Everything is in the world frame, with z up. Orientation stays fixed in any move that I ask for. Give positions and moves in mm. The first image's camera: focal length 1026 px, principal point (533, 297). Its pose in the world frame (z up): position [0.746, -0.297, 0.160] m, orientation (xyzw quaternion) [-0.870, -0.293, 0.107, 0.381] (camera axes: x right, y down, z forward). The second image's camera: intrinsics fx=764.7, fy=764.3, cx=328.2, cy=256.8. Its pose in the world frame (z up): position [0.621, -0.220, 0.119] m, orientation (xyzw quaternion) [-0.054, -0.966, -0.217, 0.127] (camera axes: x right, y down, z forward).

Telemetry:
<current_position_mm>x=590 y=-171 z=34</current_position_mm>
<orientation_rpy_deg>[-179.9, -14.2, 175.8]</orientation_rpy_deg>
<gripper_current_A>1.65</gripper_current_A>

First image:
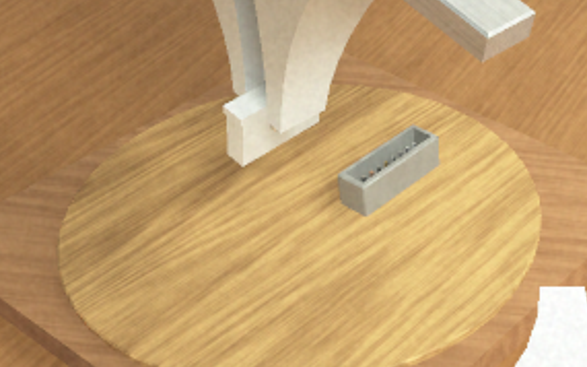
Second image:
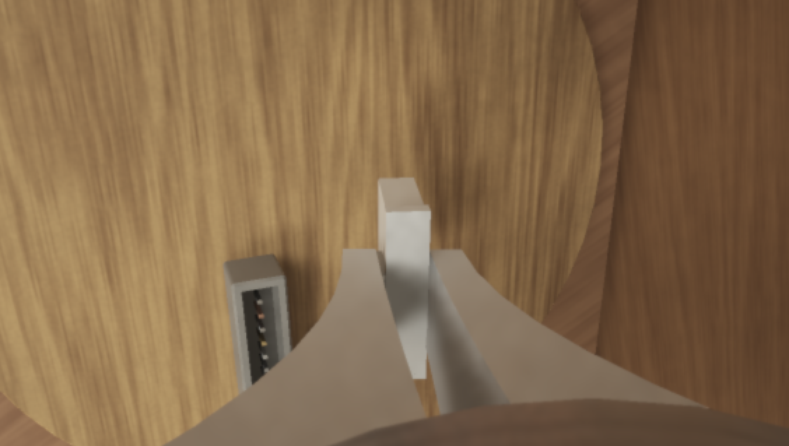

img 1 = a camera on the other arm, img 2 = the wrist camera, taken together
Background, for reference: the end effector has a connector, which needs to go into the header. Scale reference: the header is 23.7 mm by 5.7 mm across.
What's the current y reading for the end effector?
-171
